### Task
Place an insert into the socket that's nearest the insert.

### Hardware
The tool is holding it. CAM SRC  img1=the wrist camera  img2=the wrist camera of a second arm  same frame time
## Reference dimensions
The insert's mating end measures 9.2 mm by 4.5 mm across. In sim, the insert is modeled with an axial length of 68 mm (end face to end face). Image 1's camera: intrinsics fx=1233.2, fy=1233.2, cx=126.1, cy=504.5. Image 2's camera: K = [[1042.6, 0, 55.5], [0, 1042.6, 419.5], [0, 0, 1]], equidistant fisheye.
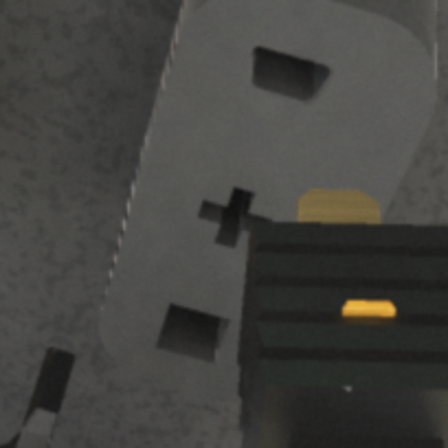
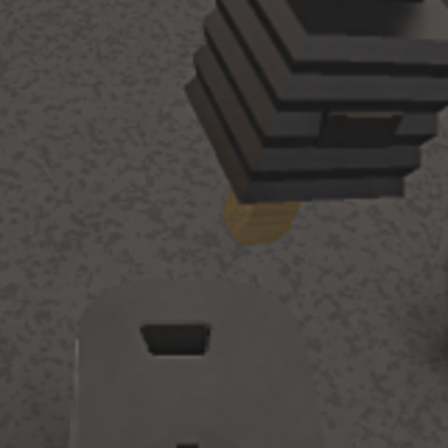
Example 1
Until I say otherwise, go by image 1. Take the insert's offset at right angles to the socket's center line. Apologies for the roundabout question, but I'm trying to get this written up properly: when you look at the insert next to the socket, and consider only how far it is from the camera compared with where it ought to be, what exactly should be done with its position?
Move it closer to the camera
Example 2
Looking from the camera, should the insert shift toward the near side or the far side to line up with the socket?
Near side
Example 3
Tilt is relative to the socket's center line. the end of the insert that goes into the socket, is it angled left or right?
left
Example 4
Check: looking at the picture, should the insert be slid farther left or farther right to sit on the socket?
Farther left
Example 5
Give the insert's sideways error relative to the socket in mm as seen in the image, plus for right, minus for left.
+7.0 mm
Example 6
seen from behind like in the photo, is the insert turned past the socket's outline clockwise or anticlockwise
anticlockwise
